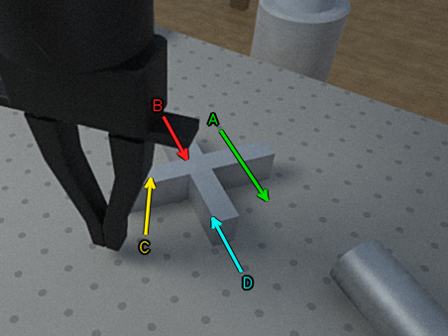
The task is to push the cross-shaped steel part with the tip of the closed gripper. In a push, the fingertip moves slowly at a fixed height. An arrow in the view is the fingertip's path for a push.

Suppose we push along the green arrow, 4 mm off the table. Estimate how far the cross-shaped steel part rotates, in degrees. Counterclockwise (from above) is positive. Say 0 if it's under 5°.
-38

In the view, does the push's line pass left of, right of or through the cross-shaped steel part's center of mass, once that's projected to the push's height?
Right of it

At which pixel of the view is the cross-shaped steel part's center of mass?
[195, 176]

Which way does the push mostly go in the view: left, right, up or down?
down

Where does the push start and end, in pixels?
From [220, 131] to [266, 199]
